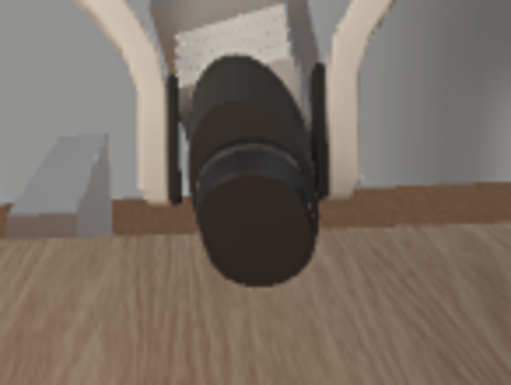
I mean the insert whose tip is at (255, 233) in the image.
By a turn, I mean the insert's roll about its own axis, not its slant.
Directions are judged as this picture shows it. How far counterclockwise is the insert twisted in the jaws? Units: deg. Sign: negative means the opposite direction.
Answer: 13
